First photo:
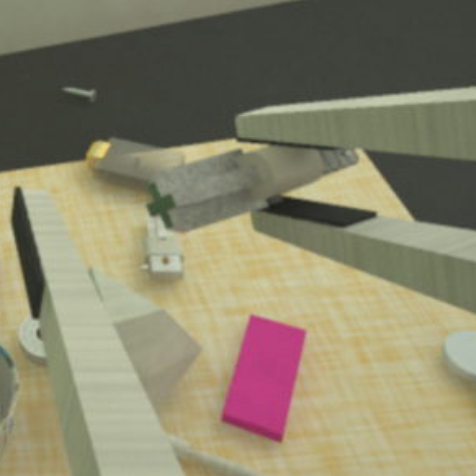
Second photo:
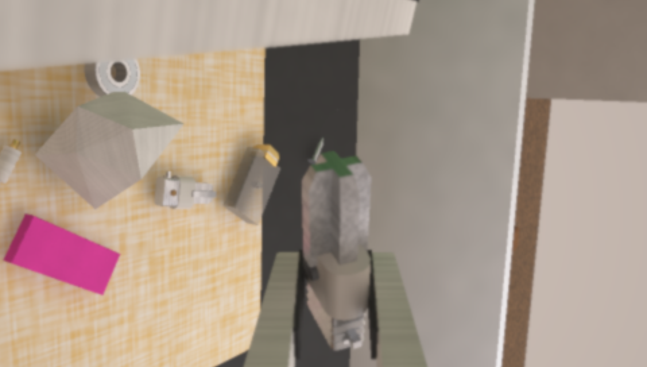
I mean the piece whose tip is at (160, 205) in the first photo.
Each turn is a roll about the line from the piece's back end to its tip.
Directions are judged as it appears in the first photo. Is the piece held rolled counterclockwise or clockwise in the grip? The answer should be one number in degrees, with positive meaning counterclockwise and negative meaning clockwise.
+23
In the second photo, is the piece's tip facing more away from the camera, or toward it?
toward
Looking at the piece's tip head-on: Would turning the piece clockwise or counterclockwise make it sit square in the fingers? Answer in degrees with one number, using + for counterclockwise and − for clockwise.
-23
